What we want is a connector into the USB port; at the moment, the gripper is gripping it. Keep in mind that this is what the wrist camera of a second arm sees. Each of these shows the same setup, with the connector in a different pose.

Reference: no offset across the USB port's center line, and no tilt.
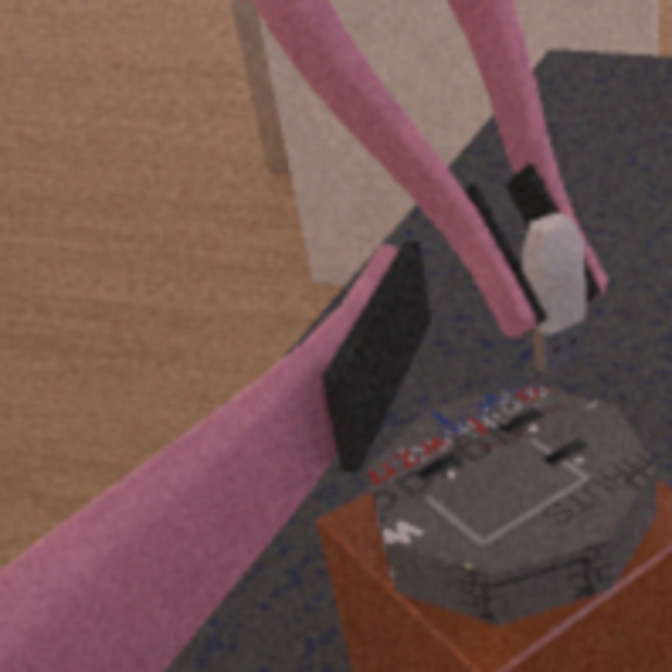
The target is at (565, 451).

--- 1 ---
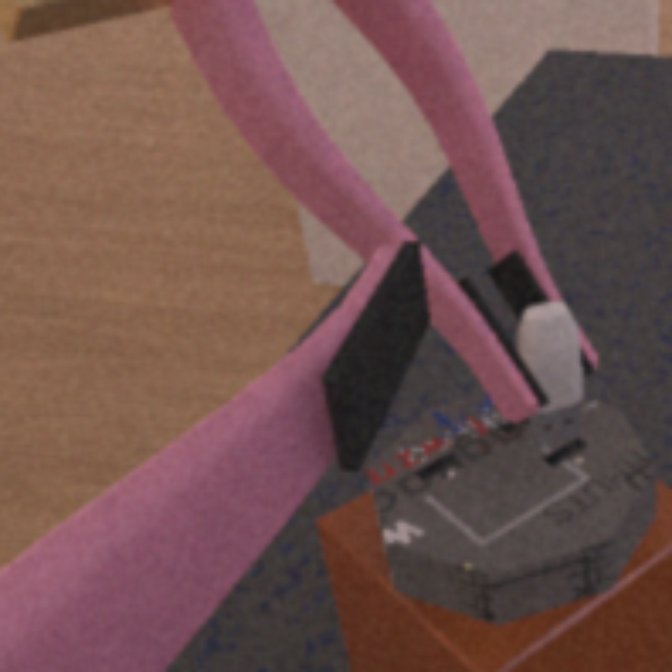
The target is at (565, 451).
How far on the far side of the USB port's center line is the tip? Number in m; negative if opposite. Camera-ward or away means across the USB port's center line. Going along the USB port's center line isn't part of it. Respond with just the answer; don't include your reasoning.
-0.0034
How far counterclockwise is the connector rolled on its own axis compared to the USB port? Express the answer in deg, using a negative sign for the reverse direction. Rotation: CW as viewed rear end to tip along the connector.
-19.8
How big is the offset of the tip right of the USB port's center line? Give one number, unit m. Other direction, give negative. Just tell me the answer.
-0.0021
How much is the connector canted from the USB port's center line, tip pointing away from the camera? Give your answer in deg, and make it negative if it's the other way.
0.8

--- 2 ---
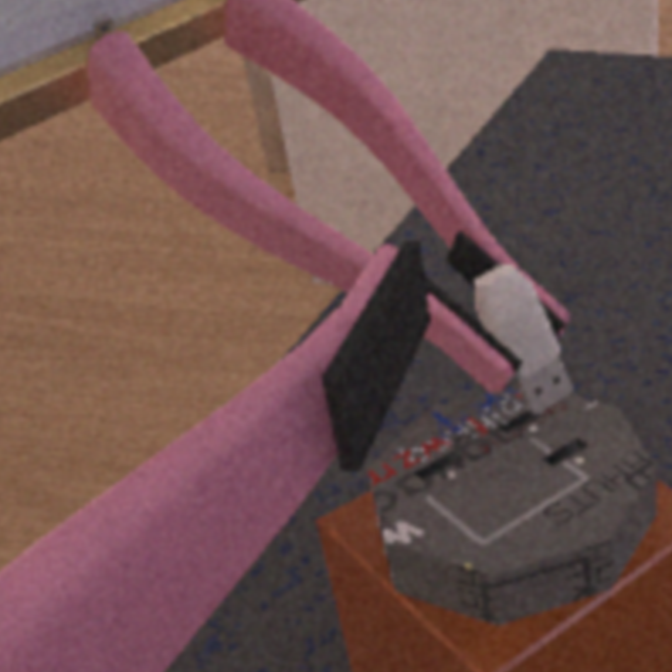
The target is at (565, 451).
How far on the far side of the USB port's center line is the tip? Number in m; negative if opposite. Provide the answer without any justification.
0.0036
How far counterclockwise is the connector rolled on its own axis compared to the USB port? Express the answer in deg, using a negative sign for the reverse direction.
-11.1
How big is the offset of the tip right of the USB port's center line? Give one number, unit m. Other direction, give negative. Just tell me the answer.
-0.0028
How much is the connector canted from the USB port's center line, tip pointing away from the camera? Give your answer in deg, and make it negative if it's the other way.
-4.2

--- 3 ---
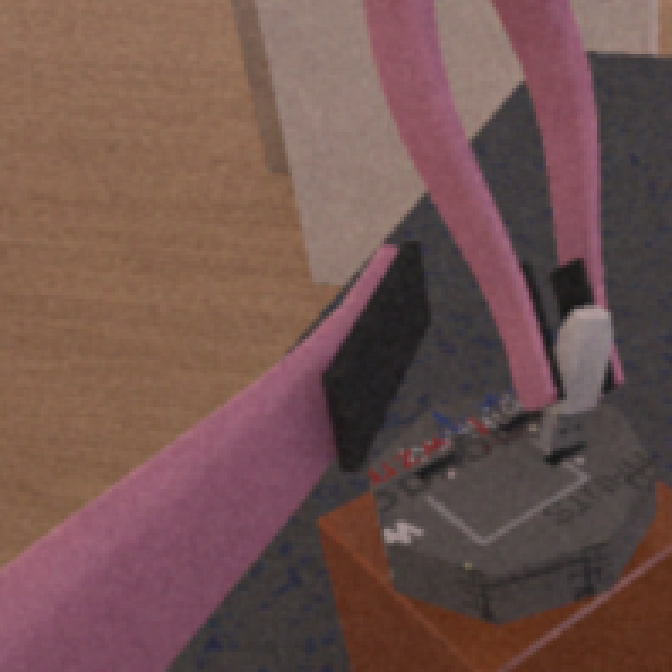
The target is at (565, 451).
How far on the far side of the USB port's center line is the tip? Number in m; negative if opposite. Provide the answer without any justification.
0.0014
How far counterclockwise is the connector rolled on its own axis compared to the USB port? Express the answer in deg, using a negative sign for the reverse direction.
-0.2
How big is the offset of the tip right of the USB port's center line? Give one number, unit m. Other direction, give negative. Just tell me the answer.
-0.0012
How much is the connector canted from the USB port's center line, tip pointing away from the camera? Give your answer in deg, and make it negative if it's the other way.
-6.7

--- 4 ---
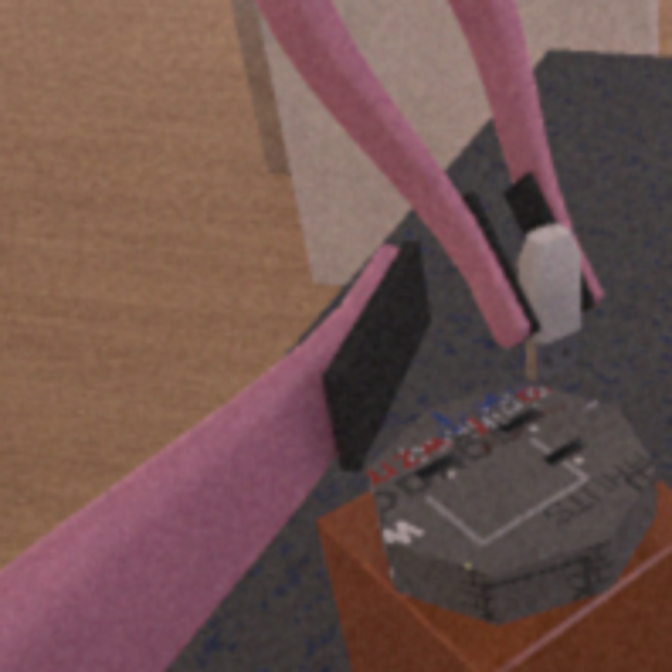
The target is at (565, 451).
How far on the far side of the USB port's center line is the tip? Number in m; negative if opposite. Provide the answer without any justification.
-0.0012
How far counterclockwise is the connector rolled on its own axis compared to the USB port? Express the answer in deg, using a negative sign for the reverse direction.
-3.3
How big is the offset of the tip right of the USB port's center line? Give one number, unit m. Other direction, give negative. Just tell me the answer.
-0.0021
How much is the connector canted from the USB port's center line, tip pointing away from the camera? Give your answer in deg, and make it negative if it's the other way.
0.6

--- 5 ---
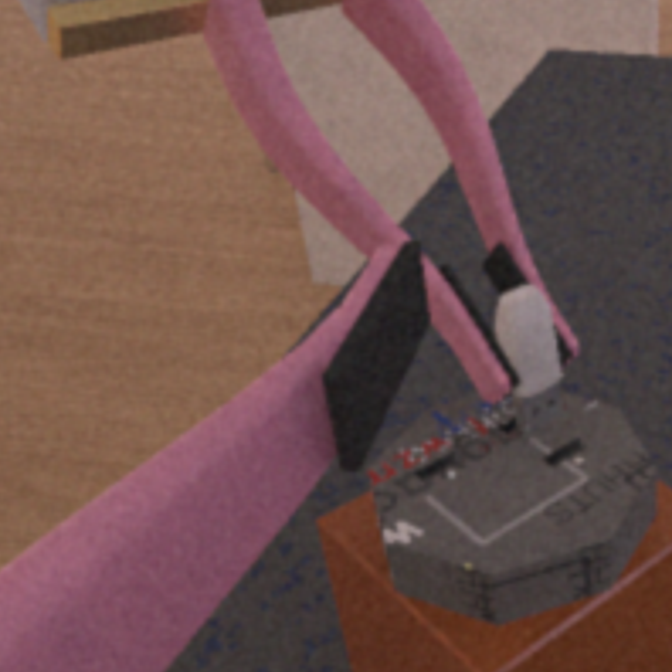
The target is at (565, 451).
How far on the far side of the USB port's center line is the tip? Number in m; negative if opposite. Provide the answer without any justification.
0.0071
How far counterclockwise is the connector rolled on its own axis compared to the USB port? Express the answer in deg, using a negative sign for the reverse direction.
0.0
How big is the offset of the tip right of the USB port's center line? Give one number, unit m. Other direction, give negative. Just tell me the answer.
-0.0059
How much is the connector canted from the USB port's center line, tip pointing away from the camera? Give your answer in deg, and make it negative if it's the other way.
-4.4

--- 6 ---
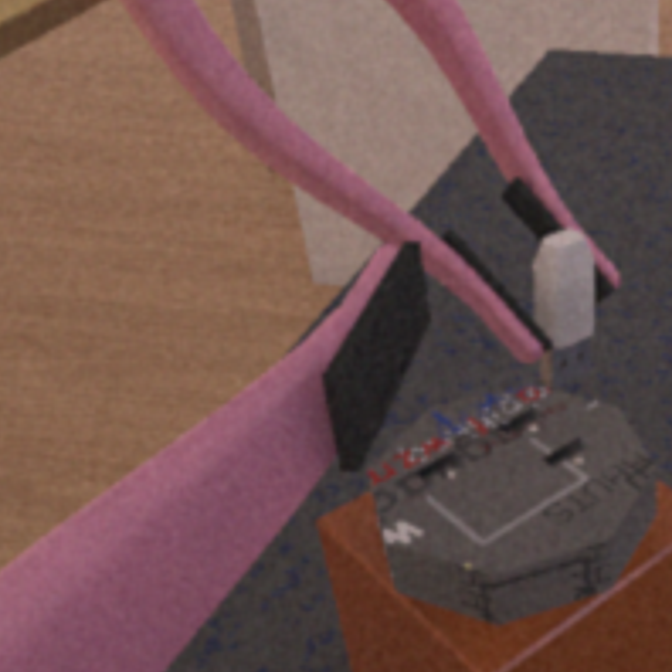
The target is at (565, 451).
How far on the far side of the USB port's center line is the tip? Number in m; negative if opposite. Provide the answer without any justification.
-0.0013
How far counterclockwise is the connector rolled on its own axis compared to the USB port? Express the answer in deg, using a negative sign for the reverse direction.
0.0
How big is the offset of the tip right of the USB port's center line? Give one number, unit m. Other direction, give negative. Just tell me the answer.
0.0012
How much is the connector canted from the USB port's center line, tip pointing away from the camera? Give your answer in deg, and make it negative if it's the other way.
-0.3

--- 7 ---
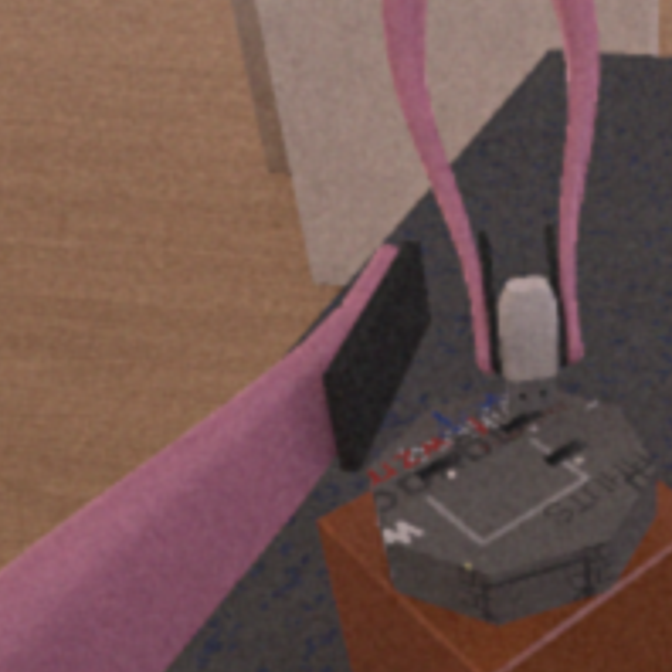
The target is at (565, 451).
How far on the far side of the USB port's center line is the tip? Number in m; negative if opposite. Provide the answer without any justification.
0.0114
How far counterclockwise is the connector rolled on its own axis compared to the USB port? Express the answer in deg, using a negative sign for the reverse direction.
-28.9
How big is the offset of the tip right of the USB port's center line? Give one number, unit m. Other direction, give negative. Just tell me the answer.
-0.0079
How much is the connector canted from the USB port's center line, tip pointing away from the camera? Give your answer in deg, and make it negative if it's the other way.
1.3
